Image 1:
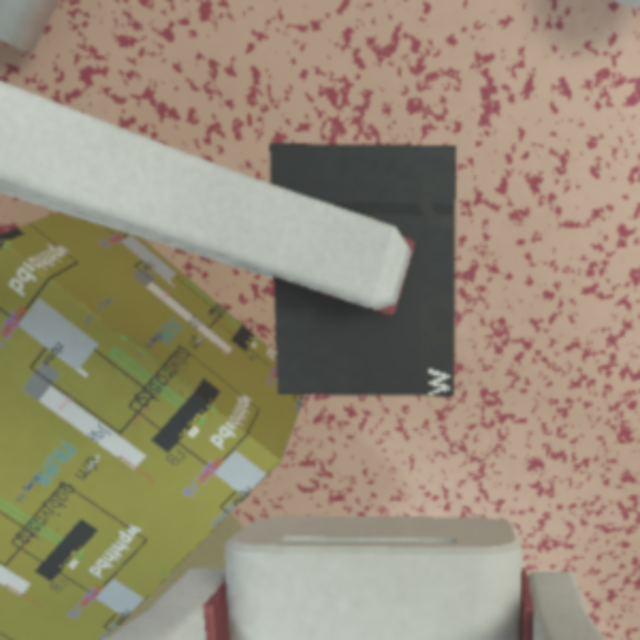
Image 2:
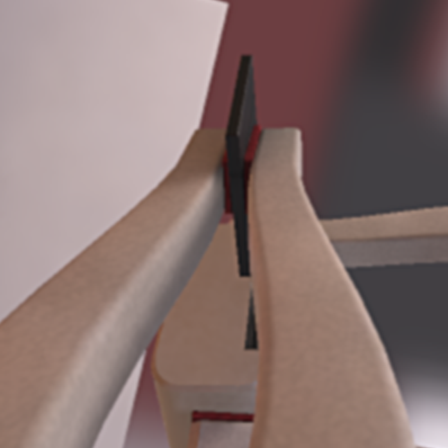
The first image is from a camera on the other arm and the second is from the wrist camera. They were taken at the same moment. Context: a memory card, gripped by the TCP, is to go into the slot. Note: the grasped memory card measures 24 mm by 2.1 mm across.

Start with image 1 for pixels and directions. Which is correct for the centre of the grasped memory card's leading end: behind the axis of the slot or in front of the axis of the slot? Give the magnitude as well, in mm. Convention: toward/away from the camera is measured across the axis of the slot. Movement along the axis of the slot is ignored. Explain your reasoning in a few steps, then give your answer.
Image 1: leading end at (366,395), slot at (368,539)
Image 2: leading end at (251,228), slot at (256,297)
Let g be the gap along the axis, d the offset away from image 1's camera, and s the offset to the right in image 1
s ≈ 0.0 mm
In image 1 it looks 19.7 mm out along the axis: 0.98 g + 0.21 d = 19.7
In image 2 it looks 0.0 mm across the axis (right is positive): -1.0 d + 0.02 s = 0.0
Solving: g = 20.1 mm, d = 0.0 mm
=> 0.0 mm
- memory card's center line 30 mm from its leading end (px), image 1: (363,162)
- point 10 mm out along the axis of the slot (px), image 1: (367,469)
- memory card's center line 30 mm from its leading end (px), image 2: (240,100)
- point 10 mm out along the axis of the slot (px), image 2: (254,264)
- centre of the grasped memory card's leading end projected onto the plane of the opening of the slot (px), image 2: (256,297)
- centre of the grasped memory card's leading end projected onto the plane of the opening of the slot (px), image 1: (368,539)
